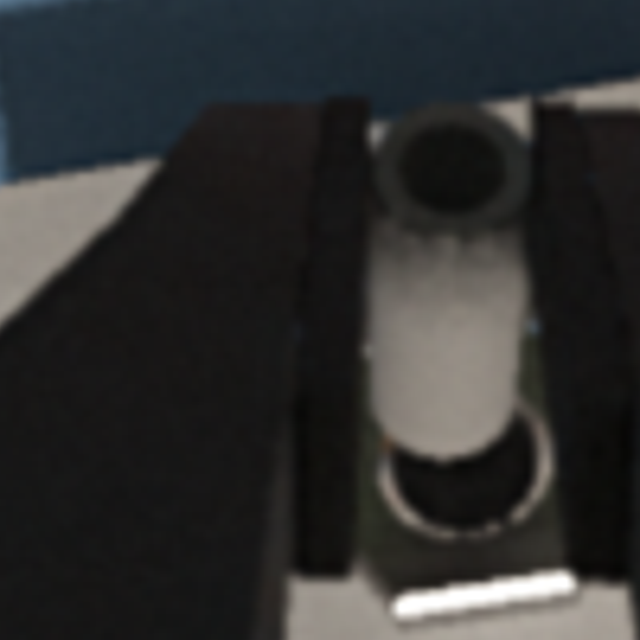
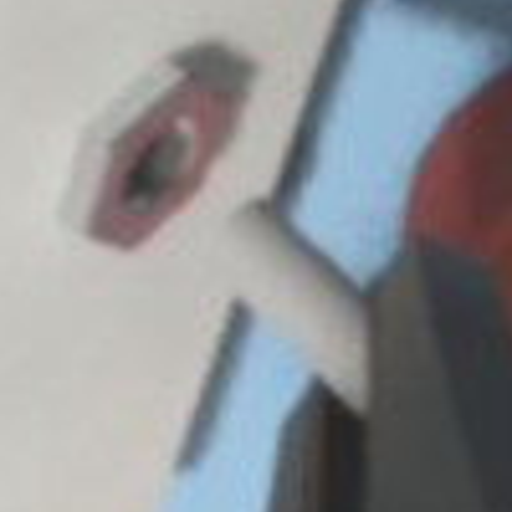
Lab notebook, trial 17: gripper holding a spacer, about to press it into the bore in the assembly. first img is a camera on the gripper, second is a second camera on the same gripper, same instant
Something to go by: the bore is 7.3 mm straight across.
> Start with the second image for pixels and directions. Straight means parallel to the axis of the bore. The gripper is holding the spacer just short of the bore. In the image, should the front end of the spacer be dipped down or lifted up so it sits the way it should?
down
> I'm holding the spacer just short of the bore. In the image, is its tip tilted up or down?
Up
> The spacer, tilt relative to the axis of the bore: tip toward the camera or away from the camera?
toward
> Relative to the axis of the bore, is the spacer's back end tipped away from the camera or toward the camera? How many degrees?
4° away
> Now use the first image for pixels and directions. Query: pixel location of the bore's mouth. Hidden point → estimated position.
(464, 458)
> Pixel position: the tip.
(442, 390)
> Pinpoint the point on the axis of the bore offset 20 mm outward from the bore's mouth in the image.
(407, 242)
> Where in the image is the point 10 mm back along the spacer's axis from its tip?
(447, 279)
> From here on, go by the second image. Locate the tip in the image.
(236, 230)
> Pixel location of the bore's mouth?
(159, 169)
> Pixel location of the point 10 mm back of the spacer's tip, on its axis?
(332, 323)
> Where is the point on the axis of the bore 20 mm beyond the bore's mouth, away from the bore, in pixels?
(365, 320)
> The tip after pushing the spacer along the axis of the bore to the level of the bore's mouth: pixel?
(154, 170)
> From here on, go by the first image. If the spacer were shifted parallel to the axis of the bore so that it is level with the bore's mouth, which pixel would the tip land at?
(463, 469)
